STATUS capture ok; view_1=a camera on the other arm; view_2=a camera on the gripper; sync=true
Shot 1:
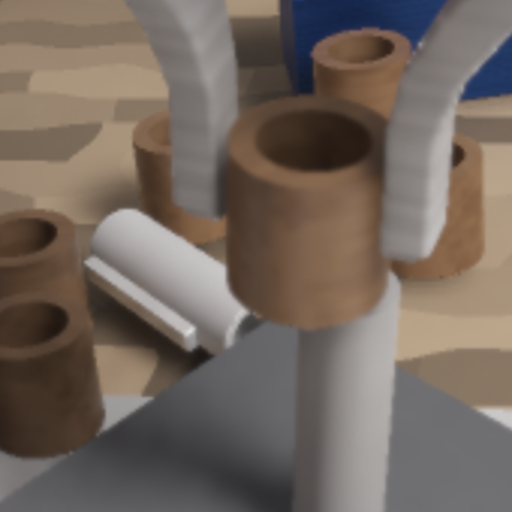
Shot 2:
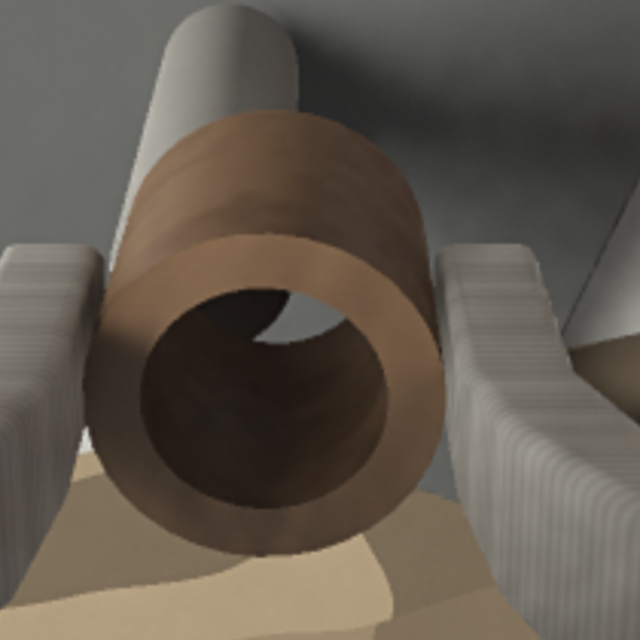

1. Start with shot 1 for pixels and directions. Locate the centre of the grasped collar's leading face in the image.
(306, 279)
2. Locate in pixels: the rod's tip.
(349, 286)
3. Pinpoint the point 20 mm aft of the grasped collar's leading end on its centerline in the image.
(313, 142)
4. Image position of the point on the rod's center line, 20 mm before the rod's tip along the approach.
(357, 149)
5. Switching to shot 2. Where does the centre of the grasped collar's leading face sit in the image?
(275, 250)
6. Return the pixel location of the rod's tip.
(202, 269)
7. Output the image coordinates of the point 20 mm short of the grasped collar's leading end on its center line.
(264, 398)
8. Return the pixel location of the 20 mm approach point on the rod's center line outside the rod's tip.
(181, 420)
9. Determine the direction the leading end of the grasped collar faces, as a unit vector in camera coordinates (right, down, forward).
[0.01, -0.31, 0.95]
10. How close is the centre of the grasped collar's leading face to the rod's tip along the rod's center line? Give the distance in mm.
1.3 mm
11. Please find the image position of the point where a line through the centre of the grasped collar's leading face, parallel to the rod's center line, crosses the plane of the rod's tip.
(275, 242)
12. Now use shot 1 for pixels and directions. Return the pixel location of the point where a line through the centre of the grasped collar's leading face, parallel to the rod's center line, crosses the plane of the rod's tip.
(306, 287)
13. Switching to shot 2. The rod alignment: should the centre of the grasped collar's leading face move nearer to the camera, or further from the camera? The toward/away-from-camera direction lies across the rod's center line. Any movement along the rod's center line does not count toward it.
further
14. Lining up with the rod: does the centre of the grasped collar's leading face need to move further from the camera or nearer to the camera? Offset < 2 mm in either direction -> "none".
further
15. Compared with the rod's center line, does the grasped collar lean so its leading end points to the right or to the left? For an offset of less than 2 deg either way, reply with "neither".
neither
